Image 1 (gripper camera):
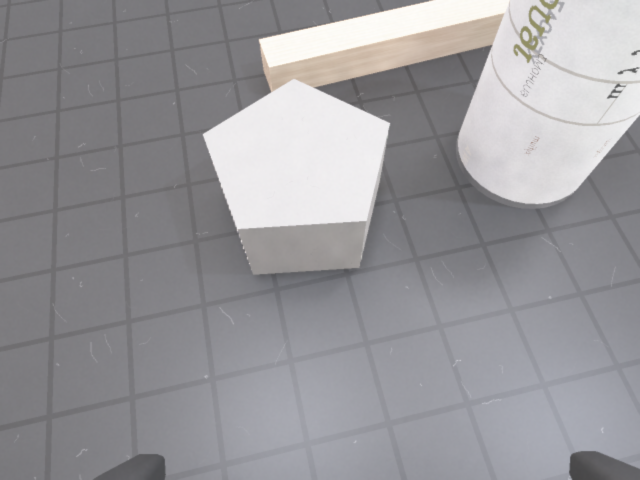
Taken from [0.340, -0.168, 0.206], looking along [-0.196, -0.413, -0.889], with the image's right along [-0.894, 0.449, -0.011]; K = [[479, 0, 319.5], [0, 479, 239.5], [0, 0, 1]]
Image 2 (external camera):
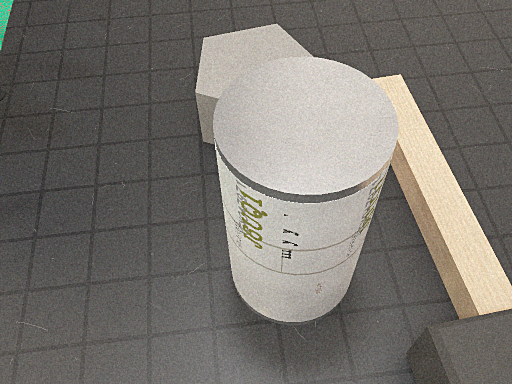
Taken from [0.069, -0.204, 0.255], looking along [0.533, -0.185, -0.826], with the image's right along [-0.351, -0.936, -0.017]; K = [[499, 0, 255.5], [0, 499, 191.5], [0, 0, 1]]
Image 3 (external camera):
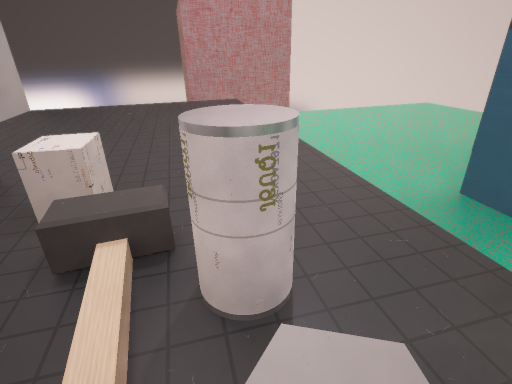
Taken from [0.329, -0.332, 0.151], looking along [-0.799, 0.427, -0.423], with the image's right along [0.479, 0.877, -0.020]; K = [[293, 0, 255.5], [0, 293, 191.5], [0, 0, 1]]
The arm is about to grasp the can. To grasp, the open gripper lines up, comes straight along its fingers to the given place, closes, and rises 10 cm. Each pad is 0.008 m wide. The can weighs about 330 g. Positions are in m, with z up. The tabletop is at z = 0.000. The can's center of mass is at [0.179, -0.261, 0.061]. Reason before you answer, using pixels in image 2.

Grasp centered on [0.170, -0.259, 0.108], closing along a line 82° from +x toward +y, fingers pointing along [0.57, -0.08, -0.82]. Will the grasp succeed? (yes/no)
Open fingertips: [173, 184] and [429, 138]
Their height above the table: 0.108 m
Way in: clear.
The fingers overlap it by 0.019 m from their tips.
Width at the pads: 0.063 m
Once gripped, the pads press on it about 10° from head-on.
Weight: about 330 g
Center of mass: [296, 209]
The pads can hold that.
Answer: yes
